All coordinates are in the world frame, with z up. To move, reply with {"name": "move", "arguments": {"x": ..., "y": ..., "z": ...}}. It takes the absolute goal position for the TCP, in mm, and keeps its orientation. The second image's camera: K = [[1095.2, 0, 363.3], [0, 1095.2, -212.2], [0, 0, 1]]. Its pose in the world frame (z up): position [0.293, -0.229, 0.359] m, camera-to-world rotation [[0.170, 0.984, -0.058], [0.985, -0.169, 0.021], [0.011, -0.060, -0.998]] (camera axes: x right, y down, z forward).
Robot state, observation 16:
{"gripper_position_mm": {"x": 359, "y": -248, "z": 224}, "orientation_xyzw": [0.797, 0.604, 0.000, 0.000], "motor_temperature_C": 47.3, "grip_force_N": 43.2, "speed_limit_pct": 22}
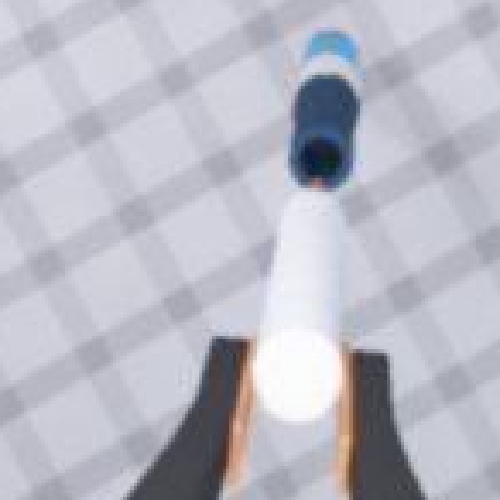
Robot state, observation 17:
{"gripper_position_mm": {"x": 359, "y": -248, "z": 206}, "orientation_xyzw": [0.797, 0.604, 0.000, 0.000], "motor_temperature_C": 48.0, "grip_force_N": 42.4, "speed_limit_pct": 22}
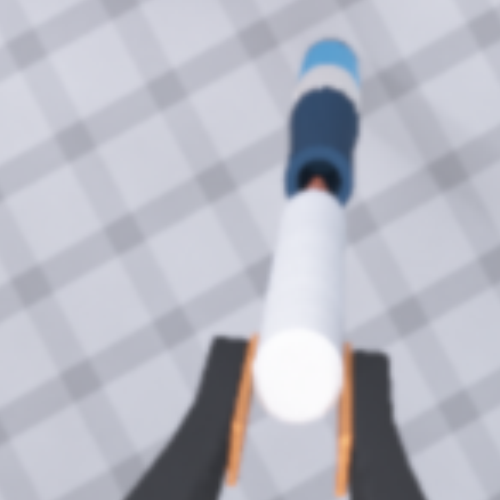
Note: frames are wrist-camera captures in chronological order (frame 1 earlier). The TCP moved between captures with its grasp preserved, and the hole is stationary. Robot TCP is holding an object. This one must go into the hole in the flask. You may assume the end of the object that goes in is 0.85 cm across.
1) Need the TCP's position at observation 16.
{"x": 359, "y": -248, "z": 224}
